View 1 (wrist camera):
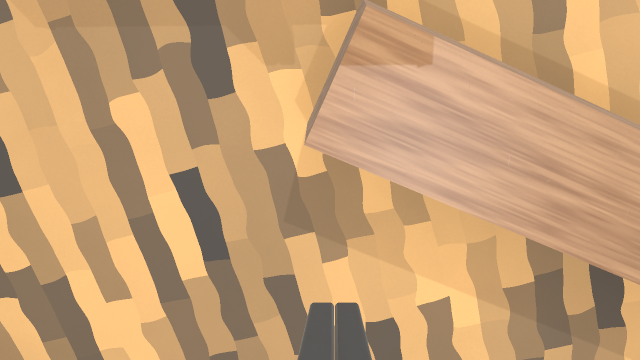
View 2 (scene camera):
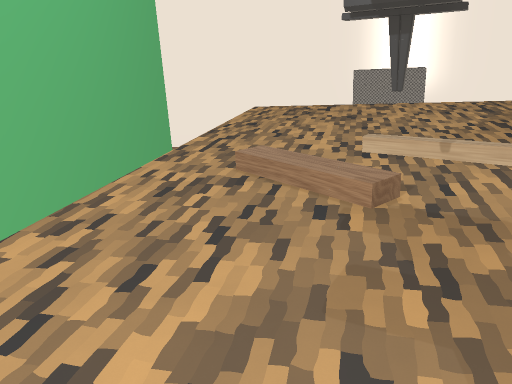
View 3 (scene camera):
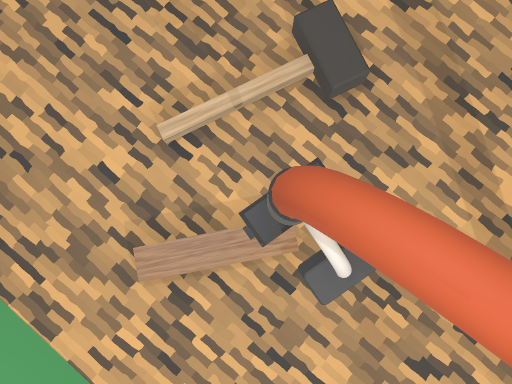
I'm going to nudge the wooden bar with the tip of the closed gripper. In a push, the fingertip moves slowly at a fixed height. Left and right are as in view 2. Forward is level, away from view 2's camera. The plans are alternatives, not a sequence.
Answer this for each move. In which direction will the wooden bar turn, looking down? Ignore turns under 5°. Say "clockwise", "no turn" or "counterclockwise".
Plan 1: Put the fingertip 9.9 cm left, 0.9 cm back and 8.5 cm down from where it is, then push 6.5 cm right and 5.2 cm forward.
counterclockwise
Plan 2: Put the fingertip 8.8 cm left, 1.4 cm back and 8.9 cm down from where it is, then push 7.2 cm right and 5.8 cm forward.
counterclockwise
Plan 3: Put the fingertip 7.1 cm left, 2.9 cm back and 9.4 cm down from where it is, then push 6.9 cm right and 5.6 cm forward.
counterclockwise
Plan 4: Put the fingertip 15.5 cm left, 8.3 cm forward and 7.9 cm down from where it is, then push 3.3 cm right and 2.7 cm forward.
clockwise
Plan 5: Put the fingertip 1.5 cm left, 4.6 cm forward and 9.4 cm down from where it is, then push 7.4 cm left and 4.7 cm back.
clockwise
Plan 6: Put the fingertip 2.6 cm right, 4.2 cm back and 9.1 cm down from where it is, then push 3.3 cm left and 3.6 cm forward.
no turn
